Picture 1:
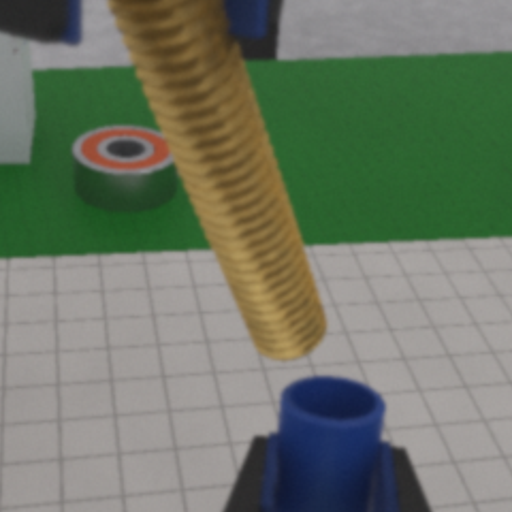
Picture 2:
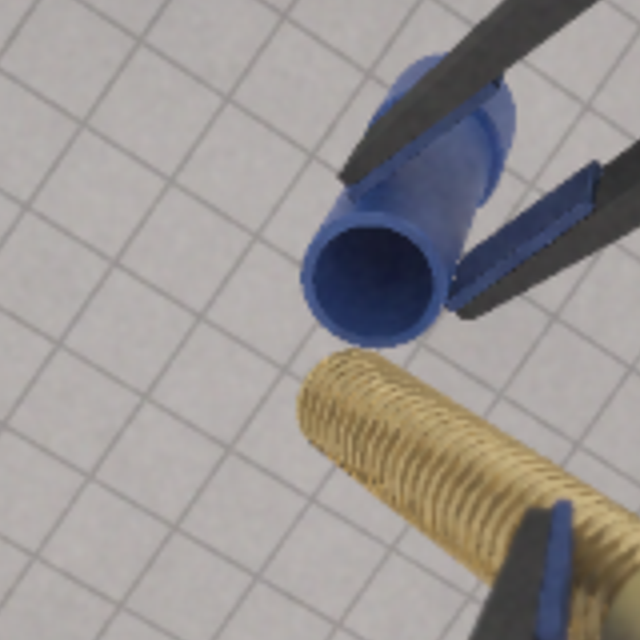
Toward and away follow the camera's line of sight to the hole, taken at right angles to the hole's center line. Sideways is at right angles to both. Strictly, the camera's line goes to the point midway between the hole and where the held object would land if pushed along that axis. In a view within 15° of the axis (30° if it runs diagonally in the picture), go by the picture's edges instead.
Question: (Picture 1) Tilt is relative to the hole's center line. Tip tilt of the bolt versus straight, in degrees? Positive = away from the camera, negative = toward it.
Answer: +30°
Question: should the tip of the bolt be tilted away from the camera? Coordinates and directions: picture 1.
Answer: no
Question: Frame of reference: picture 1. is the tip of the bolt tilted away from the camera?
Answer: yes
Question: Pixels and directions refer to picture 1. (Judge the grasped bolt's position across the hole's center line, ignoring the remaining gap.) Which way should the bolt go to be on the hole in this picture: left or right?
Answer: right
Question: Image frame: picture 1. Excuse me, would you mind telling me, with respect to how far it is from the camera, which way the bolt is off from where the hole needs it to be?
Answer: Too far from the camera
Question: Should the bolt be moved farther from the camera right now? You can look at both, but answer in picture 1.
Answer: No
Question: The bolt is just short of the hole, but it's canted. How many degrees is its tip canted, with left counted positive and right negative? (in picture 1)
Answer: -15°
